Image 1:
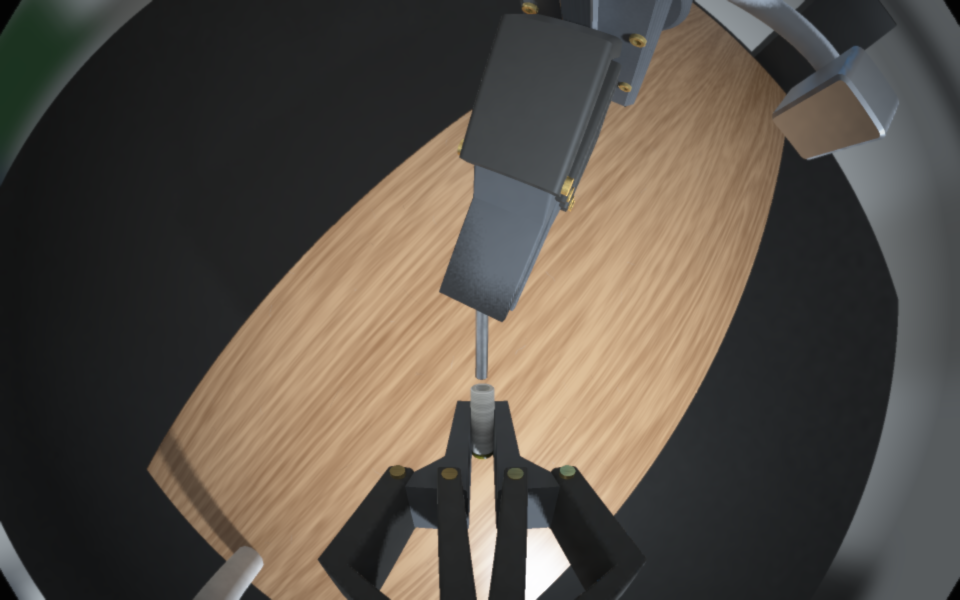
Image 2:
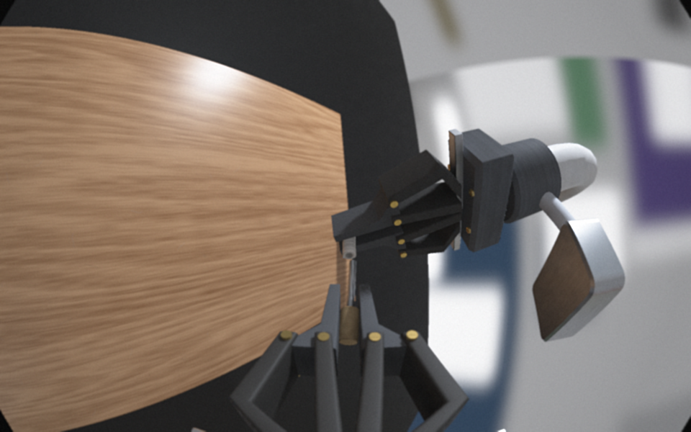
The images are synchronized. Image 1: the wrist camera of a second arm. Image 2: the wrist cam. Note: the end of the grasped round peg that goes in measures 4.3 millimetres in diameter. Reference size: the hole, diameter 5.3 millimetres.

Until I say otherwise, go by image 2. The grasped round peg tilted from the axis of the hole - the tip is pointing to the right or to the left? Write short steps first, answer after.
Tip at [352, 261]
50 mm back along its center line: [348, 338]
If it were straight, that would be at [353, 338]
The difference has a component of 5.0 px to the left
At about 1.99 px/mm, that's 5.0 / 1.99 = 2.5 mm
Its rear end leans asin(2.5 / 50) = 3° that way, so its tip points to the right
Answer: right
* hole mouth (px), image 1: [482, 387]
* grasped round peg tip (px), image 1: [481, 378]
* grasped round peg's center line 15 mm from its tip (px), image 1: [481, 335]
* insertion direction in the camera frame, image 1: [0.00, 0.98, 0.20]
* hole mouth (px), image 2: [349, 255]
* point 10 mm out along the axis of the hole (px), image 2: [349, 268]
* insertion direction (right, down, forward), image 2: [0.01, -0.67, 0.74]
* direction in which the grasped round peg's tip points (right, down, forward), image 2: [0.06, -0.67, 0.74]
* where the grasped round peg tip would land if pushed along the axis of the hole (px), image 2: [352, 255]
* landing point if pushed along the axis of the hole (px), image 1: [481, 390]
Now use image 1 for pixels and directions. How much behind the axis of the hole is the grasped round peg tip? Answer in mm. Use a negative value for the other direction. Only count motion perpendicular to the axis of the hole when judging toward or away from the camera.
-2.2
